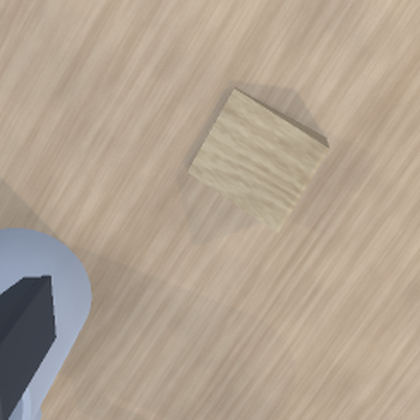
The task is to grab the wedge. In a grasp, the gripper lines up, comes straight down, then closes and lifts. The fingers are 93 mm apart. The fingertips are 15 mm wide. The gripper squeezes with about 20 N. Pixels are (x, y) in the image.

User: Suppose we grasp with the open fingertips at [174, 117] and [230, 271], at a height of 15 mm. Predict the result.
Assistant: The fingers miss it, and close on air.
